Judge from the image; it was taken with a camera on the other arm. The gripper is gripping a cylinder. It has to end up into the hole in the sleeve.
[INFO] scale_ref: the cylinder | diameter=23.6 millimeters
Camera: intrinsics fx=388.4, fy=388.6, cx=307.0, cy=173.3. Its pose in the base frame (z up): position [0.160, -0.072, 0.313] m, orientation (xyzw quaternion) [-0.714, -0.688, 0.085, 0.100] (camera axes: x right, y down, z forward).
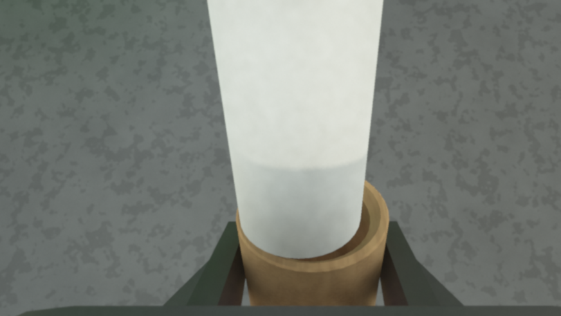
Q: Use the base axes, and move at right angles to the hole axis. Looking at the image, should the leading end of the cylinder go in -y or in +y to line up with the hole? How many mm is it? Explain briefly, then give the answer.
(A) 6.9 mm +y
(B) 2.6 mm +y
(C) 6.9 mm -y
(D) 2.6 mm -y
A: Move right ≈ 2.5 mm, along [0.02, 1.00, 0.02]
Move away from the camera ≈ 4.4 mm, along [-0.80, 0.03, -0.60]
y: 2.5 × 1.0 + 4.4 × 0.03 = 2.6 mm
Answer: B
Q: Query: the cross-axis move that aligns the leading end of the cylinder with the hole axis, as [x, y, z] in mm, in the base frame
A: [-3.4, 2.6, -2.6]
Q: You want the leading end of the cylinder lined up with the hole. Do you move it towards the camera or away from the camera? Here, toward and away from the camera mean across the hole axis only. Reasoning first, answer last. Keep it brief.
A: Tip at (300, 212), hole at (312, 209)
Gap along the axis ≈ 3.3 mm
Pushed straight in, it lands at (300, 224)
Its miss has a component of 14.8 px towards the camera
Scale that way ≈ 3.38 px/mm
Offset = 14.8 / 3.38 = 4.4 mm
Answer: Away
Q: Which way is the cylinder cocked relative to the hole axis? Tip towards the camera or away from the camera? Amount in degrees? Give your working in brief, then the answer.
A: If it were straight, the cylinder would be seen about 47° from end-on
It's seen about 48° from end-on
Its rear end leans 48 - 47 = 1° away from the camera, so its tip points towards the camera
Answer: 1 degree towards
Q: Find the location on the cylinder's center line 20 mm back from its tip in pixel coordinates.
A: (298, 123)
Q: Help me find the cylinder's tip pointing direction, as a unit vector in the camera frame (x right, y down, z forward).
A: [0.01, 0.80, 0.60]
